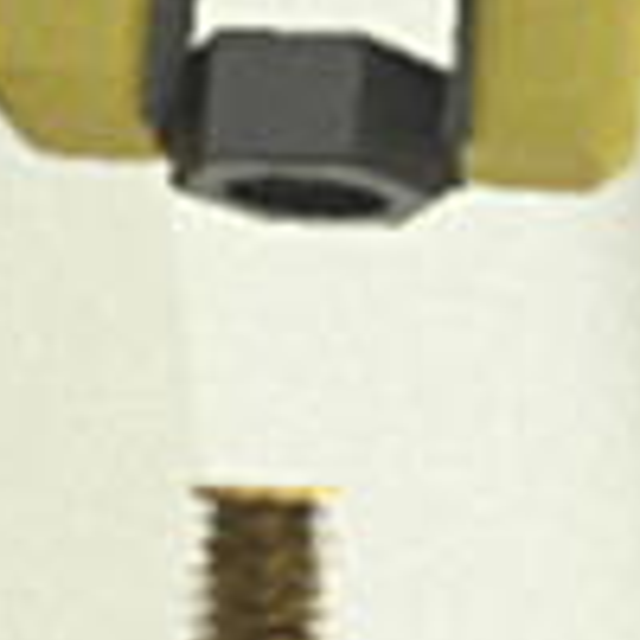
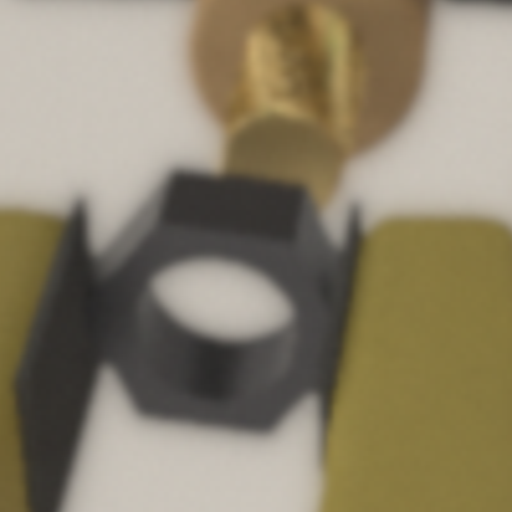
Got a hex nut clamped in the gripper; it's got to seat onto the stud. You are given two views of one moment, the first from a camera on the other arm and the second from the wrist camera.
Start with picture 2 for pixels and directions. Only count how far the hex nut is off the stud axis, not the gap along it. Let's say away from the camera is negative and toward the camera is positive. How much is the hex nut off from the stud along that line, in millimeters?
-1 mm
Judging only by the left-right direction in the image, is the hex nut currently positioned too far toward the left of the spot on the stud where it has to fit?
Yes
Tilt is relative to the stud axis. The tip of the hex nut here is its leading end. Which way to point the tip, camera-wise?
Away from the camera.
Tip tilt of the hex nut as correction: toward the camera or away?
As correction, the tip should be tilted 9.2° away from the camera.
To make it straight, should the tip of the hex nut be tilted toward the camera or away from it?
The tip should be tilted 9.2° away from the camera.
